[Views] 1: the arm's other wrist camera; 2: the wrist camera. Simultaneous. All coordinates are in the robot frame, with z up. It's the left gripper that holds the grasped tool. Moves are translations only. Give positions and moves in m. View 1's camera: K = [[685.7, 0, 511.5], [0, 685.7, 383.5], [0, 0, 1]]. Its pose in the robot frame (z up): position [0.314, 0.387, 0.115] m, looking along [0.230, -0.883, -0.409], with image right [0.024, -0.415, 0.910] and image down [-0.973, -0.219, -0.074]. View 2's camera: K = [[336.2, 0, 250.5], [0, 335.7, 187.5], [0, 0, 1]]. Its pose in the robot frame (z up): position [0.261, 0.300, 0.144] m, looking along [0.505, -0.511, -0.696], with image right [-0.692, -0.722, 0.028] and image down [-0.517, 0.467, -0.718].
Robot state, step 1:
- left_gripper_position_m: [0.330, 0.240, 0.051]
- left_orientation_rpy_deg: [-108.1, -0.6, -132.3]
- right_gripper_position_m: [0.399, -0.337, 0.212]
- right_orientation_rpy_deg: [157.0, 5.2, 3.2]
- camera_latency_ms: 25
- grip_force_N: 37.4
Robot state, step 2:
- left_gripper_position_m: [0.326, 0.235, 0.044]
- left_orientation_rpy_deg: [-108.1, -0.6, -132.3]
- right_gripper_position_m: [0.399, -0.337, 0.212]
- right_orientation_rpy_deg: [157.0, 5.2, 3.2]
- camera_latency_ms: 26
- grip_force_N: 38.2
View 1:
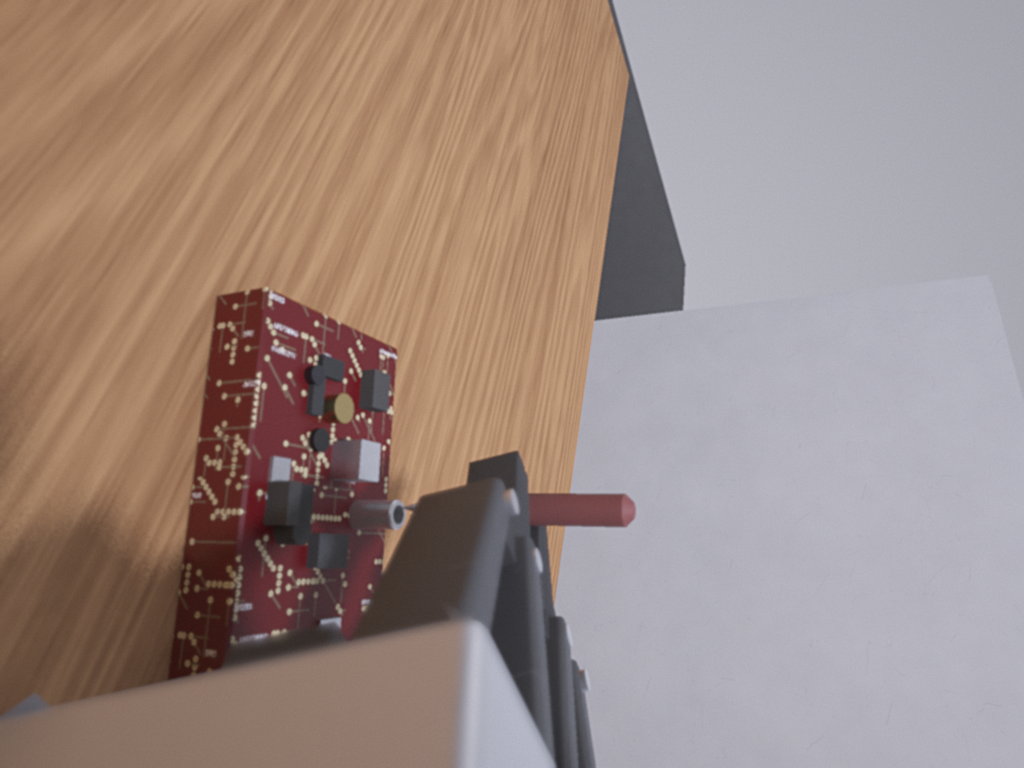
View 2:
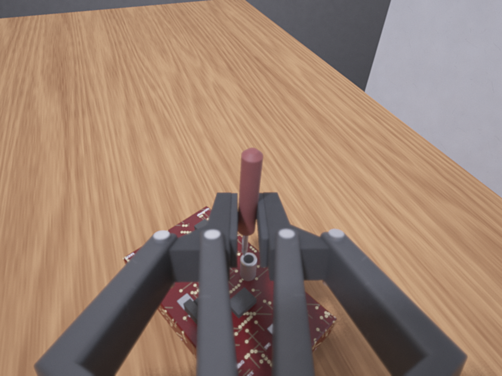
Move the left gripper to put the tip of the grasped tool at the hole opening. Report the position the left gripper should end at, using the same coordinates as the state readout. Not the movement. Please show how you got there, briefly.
Now at [0.326, 0.235, 0.044]
Move by [-0.002, -0.001, -0.002]
x: 0.326 - 0.002 = 0.324
y: 0.235 - 0.001 = 0.234
z: 0.044 - 0.002 = 0.042
Answer: [0.324, 0.234, 0.042]
